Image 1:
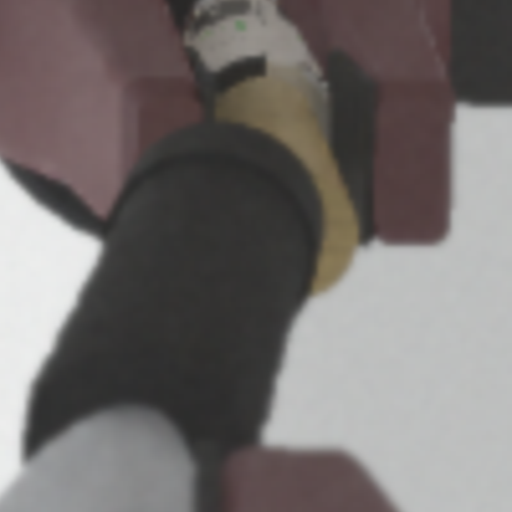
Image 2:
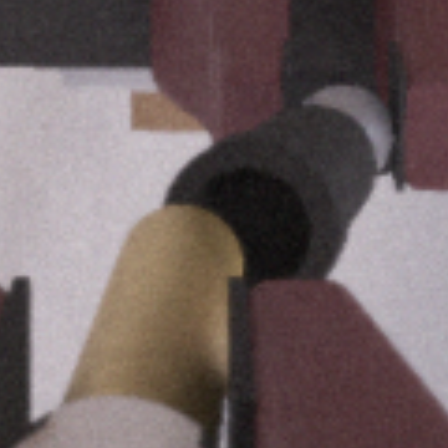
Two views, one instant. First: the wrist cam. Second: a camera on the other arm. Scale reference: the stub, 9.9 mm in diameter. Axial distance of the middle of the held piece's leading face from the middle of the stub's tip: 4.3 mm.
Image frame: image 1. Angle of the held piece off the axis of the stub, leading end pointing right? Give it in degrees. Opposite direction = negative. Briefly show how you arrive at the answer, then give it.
Leading end at (221, 220)
50 mm back along its center line: (124, 477)
If it were straight, that would be at (243, 400)
The difference has a component of 119.1 px left
At about 19.08 px/mm, that's 119.1 / 19.08 = 6.2 mm
Its tail end leans asin(6.2 / 50) = 7° that way, so its leading end points right
Answer: 7
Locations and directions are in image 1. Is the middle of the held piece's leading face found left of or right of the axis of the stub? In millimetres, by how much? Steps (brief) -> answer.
Leading end at (221, 220), stub at (290, 235)
Gap along the axis ≈ 4.3 mm
Pushed straight on, it lands at (220, 209)
Its miss has a component of 70.8 px left
Scale that way ≈ 13.7 px/mm
Offset = 70.8 / 13.7 = 5.2 mm
Answer: Left, 5.2 mm
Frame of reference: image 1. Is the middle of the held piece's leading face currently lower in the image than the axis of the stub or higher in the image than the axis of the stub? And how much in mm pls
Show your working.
Leading end at (221, 220), stub at (290, 235)
Gap along the axis ≈ 4.3 mm
Pushed straight on, it lands at (220, 209)
Its miss has a component of 25.6 px up in the image
Scale that way ≈ 13.46 px/mm
Offset = 25.6 / 13.46 = 1.9 mm
Answer: Higher, 1.9 mm
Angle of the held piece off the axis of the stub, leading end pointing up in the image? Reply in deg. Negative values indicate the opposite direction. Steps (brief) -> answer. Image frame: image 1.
Leading end at (221, 220)
50 mm back along its center line: (124, 477)
If it were straight, that would be at (243, 400)
The difference has a component of 80.8 px down in the image
At about 18.53 px/mm, that's 80.8 / 18.53 = 4.4 mm
Its tail end leans asin(4.4 / 50) = 5° that way, so its leading end points up in the image
Answer: 5
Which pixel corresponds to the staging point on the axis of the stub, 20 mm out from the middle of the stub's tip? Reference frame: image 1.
(306, 294)
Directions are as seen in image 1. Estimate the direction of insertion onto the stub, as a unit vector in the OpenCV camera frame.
[0.02, -0.14, 0.99]
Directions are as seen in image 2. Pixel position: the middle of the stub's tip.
(180, 265)
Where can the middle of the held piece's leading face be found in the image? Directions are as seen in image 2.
(248, 230)
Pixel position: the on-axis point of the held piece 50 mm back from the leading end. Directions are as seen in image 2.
(320, 158)
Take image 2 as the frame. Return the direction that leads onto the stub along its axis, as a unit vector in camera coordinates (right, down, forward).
[-0.06, 0.14, -0.99]
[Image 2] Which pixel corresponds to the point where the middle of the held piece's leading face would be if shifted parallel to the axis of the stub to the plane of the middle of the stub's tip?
(246, 244)
